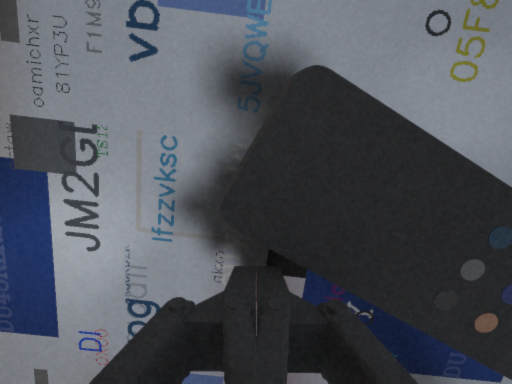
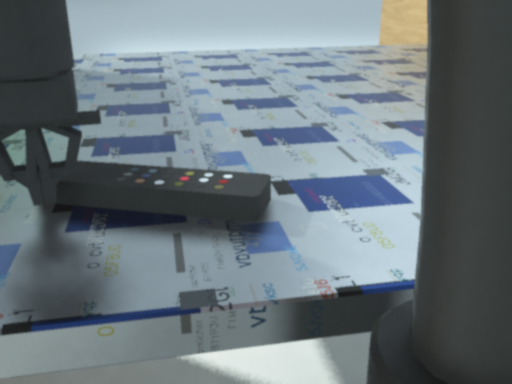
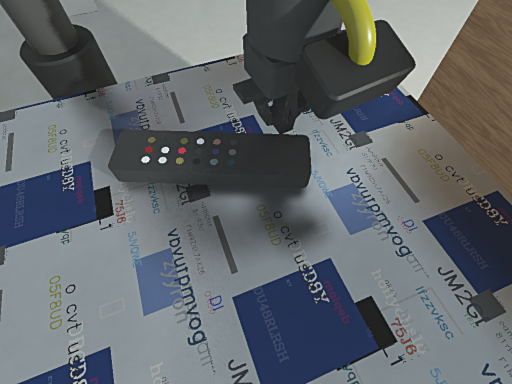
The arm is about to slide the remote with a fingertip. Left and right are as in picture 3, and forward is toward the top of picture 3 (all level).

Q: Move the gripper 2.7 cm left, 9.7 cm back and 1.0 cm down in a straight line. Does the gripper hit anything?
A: Yes
